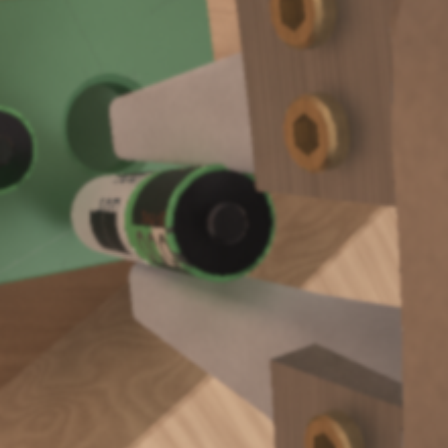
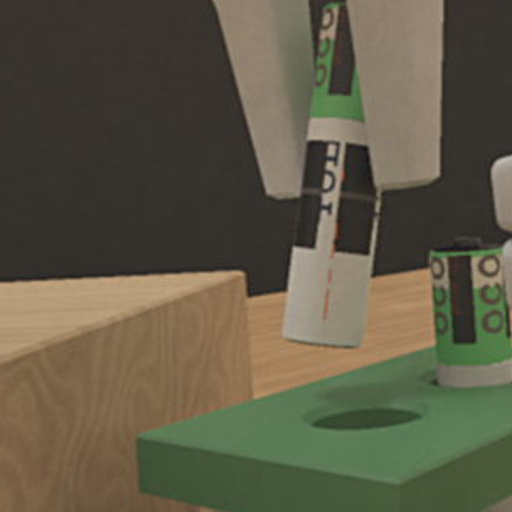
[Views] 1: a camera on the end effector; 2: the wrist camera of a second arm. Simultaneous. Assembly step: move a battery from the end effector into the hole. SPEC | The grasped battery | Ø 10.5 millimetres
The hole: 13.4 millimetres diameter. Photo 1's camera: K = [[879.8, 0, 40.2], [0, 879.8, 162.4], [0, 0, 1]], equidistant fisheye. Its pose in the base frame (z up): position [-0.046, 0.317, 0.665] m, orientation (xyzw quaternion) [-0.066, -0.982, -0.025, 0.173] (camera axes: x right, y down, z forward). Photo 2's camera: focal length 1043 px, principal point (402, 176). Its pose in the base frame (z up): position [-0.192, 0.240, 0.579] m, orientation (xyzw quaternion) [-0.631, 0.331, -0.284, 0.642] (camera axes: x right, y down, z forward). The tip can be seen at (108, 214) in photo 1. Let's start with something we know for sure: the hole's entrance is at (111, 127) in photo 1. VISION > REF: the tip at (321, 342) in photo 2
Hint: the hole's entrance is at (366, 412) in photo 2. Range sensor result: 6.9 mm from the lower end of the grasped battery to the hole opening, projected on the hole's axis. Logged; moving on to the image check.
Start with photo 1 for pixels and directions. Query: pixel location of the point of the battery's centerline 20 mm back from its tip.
(149, 217)
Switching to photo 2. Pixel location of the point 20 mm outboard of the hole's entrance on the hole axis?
(355, 246)
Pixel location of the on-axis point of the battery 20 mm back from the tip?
(340, 190)
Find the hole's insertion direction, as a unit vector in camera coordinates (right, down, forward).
[0.07, 1.00, 0.01]
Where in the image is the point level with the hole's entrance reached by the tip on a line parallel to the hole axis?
(325, 395)
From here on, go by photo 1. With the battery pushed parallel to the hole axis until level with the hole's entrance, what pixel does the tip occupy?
(88, 210)
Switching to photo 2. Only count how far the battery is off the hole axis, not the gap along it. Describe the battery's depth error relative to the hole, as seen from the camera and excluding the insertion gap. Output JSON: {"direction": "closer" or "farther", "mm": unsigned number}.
{"direction": "farther", "mm": 11}
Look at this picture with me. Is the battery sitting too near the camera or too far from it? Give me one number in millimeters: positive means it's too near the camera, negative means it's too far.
-11 mm
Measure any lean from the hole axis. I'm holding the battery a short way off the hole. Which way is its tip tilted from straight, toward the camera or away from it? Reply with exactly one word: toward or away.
toward
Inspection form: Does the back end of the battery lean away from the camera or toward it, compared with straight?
The back end leans 4° away from the camera.
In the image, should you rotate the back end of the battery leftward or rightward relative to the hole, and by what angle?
Leftward, 11°
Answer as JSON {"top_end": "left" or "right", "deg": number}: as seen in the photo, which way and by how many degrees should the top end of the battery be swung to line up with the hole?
{"top_end": "left", "deg": 11}
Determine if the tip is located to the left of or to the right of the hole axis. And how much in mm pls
5 mm left
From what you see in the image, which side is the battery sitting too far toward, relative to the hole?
The left
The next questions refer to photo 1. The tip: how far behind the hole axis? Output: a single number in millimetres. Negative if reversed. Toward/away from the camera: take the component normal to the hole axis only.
-3
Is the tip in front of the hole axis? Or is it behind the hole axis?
in front
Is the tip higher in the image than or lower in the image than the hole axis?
lower
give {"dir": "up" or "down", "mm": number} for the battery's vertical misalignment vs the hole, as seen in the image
{"dir": "down", "mm": 12}
